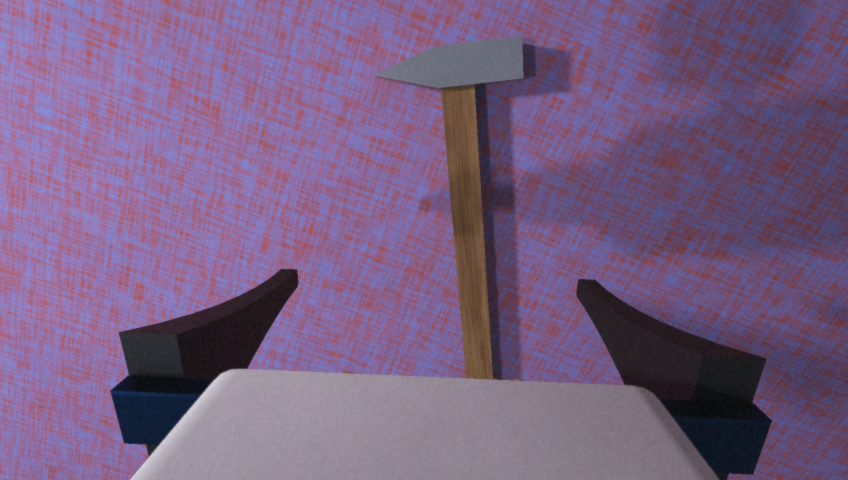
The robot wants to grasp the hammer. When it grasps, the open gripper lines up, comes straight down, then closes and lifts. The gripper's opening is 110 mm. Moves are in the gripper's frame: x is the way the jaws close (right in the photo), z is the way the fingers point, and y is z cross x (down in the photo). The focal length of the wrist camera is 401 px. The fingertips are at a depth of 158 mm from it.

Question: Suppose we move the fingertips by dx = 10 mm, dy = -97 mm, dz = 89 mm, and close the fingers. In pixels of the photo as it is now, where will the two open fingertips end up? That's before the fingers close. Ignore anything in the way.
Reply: (358, 44) and (566, 47)

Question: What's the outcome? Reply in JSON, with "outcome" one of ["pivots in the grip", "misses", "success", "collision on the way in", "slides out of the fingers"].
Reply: {"outcome": "slides out of the fingers"}

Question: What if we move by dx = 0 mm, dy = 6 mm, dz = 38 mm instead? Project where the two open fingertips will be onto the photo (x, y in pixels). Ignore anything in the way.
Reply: (325, 257) and (550, 264)

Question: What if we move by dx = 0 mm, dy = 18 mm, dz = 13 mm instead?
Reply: (310, 303) and (562, 312)

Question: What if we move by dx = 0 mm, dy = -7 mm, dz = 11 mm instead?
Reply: (305, 250) and (571, 259)

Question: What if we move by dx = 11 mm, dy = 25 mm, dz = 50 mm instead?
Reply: (354, 283) and (561, 290)

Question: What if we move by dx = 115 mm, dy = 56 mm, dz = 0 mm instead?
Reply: (570, 405) and (833, 417)

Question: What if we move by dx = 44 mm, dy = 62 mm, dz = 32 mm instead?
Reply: (411, 365) and (627, 374)

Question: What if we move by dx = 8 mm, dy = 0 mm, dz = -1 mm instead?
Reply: (318, 278) and (600, 288)

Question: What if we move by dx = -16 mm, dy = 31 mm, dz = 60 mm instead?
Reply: (310, 284) and (505, 291)
